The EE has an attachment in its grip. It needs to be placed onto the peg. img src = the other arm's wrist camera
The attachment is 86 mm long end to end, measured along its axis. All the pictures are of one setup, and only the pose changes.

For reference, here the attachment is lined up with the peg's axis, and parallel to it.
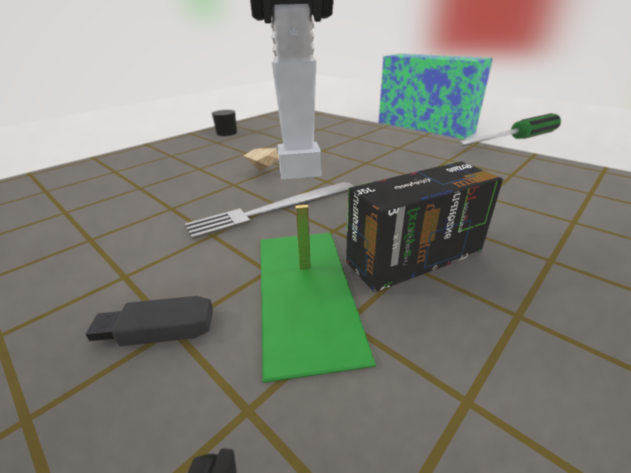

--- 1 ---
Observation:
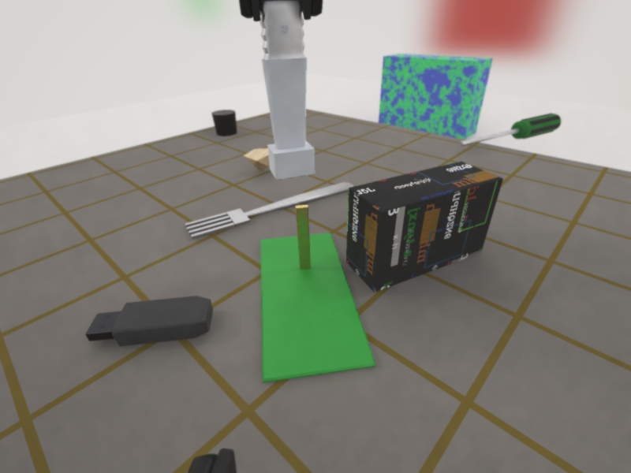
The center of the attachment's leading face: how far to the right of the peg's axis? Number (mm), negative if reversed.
-3.5
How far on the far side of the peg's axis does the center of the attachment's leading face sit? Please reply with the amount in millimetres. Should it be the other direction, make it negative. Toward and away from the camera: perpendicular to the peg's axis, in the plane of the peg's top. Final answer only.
-1.2
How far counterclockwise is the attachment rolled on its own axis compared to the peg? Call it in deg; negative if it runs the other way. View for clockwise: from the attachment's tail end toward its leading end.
9.6
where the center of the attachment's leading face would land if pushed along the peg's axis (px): [294, 208]
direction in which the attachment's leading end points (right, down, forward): [0.03, 0.85, 0.52]

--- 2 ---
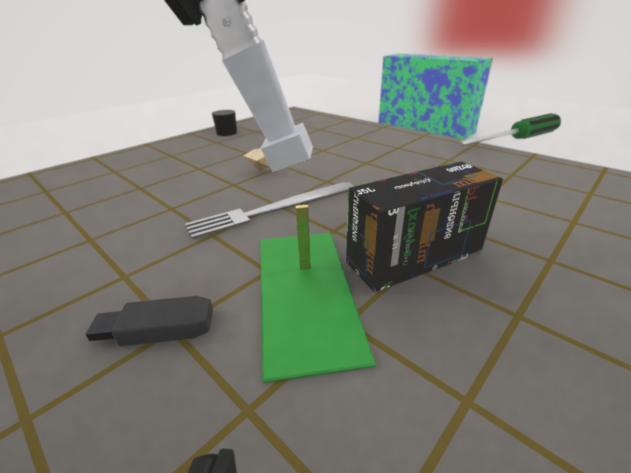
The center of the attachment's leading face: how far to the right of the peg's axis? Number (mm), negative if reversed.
-2.6
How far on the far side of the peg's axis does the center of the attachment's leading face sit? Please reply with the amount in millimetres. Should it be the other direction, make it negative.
-2.7
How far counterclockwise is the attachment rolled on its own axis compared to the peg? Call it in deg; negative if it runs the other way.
-13.5
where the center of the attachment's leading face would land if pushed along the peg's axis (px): [296, 209]
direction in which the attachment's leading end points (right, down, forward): [0.37, 0.76, 0.53]

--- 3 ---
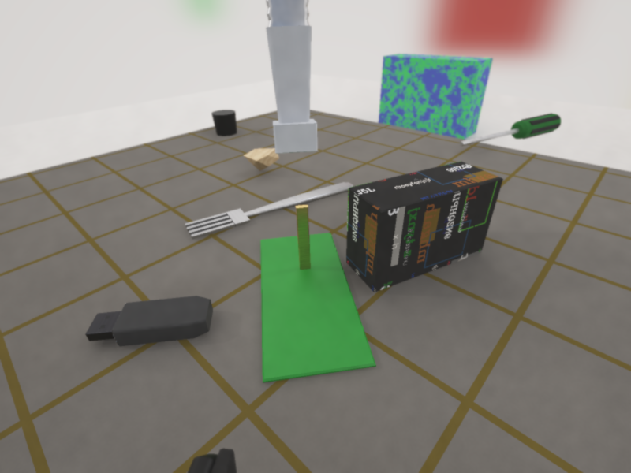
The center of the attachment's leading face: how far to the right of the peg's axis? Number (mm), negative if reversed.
-1.3
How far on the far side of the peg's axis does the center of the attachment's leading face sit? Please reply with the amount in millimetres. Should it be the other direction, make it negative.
-1.1
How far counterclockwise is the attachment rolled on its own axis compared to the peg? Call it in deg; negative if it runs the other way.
-1.5
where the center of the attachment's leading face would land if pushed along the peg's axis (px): [299, 207]
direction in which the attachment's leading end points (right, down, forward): [0.03, 0.90, 0.43]

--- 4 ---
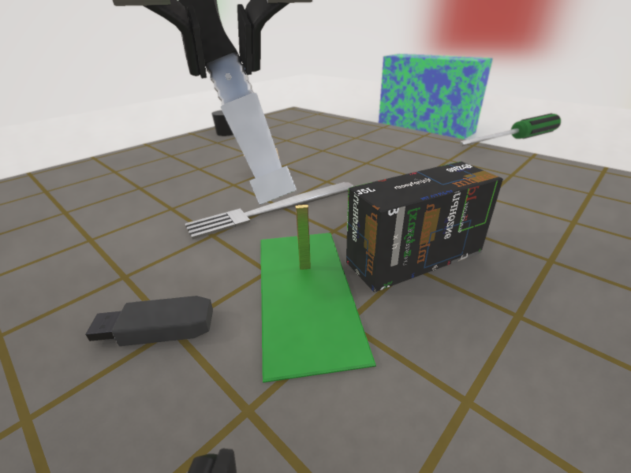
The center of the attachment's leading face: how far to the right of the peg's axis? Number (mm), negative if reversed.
-10.3
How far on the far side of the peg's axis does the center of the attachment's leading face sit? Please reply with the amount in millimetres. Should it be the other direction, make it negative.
-3.1
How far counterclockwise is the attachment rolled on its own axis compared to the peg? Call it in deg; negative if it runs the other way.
-0.3
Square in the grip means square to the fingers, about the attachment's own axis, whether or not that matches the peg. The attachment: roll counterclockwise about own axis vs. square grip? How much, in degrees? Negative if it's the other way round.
-15.3
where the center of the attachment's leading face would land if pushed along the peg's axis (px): [280, 211]
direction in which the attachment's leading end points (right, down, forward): [0.37, 0.91, 0.17]

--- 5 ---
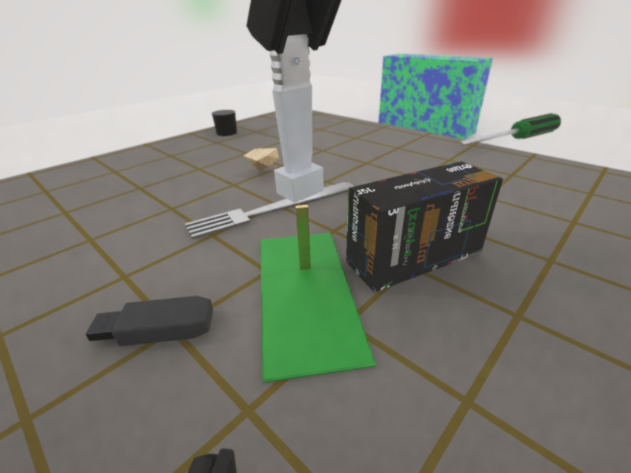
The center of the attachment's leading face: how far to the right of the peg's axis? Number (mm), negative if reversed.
-0.4
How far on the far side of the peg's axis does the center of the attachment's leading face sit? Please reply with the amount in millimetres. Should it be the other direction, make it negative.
-1.2
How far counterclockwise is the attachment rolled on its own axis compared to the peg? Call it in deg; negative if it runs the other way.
31.9
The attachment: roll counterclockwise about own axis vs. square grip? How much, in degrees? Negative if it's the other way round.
-6.0
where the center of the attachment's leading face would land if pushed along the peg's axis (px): [301, 207]
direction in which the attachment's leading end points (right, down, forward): [0.04, 0.83, 0.56]

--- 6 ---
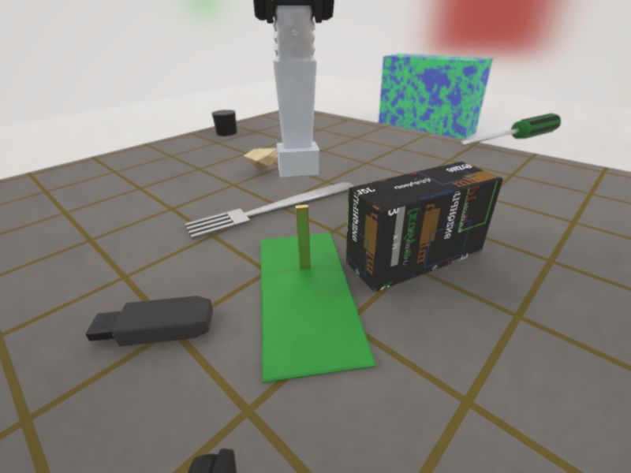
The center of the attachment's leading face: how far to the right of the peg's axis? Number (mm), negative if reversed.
-0.7
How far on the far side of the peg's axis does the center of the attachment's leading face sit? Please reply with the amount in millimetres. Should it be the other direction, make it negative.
2.6
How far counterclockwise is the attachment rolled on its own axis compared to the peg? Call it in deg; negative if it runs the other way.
0.2
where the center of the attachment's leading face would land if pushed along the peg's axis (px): [300, 203]
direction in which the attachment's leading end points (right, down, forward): [0.00, 0.85, 0.52]

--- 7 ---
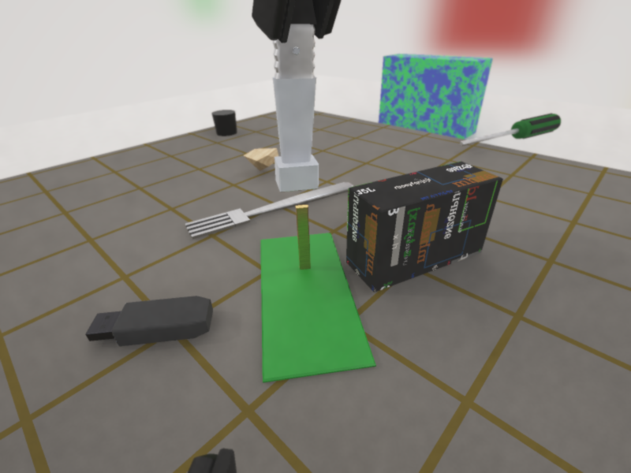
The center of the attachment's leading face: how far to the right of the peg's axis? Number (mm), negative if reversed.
-1.8
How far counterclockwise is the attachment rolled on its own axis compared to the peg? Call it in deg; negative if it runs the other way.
5.6
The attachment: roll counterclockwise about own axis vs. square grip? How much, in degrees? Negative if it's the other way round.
-26.2
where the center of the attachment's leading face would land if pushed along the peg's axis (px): [298, 206]
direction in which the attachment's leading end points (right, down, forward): [-0.01, 0.84, 0.54]
